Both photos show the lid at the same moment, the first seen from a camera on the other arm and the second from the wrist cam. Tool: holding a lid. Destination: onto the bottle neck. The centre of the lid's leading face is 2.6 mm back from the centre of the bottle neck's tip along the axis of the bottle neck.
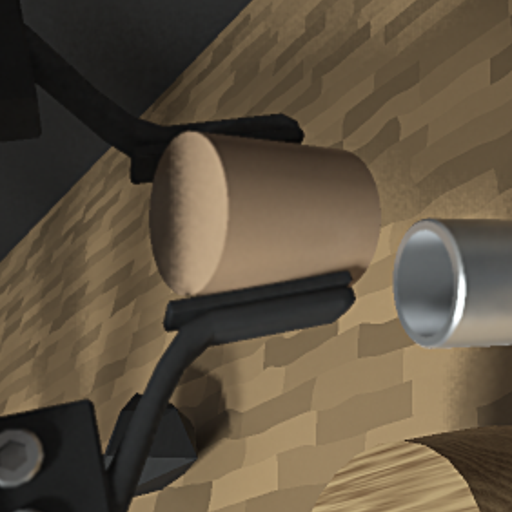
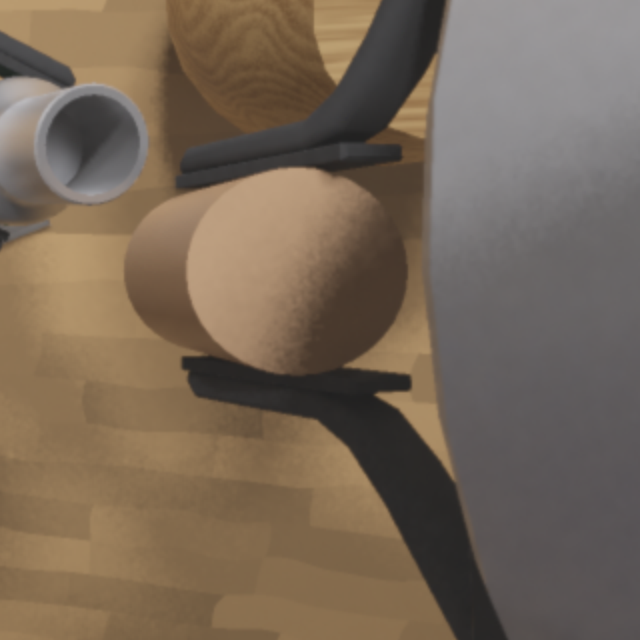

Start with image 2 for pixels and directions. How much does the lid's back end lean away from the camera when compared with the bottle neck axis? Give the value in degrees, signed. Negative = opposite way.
-15
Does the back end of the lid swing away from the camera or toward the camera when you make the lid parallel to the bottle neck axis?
away
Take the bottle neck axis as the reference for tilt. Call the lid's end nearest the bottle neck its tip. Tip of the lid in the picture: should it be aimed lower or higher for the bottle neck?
higher
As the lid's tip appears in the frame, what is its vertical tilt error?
Tip tilted down
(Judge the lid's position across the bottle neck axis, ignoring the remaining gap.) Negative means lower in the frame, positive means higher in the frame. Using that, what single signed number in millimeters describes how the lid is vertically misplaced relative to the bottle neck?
-14.4 mm
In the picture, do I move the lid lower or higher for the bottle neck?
Move it higher in the picture.
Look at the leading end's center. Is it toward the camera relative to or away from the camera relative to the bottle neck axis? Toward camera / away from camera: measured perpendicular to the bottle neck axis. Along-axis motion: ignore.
away
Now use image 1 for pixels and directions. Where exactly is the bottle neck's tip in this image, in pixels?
(423, 283)
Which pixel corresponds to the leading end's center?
(332, 221)
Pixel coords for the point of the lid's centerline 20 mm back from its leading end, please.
(202, 215)
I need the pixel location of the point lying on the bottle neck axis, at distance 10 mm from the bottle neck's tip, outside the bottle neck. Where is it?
(341, 284)
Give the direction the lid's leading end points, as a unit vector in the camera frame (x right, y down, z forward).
[0.84, 0.00, 0.55]
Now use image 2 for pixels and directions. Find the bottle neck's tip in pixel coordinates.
(93, 144)
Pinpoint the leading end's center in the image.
(206, 271)
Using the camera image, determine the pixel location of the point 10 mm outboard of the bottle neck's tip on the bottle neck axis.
(137, 140)
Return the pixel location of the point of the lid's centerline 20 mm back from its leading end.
(283, 271)
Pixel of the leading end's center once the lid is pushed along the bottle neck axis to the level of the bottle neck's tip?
(193, 268)
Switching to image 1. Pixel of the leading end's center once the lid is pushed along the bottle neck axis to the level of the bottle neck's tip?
(350, 221)
